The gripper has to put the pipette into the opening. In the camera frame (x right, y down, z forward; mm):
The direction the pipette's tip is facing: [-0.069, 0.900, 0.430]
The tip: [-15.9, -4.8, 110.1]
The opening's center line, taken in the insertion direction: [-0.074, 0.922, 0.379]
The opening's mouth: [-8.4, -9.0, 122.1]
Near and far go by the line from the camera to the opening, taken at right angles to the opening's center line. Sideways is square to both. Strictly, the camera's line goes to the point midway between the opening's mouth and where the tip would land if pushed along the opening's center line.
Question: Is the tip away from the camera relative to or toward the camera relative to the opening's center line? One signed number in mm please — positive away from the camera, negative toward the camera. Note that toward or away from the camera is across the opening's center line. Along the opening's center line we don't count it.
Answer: -12.1
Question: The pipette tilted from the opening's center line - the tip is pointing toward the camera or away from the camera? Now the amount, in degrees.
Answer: away, 3°
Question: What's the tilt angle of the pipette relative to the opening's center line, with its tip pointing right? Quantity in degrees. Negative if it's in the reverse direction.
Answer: 1
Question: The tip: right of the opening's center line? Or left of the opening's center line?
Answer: left
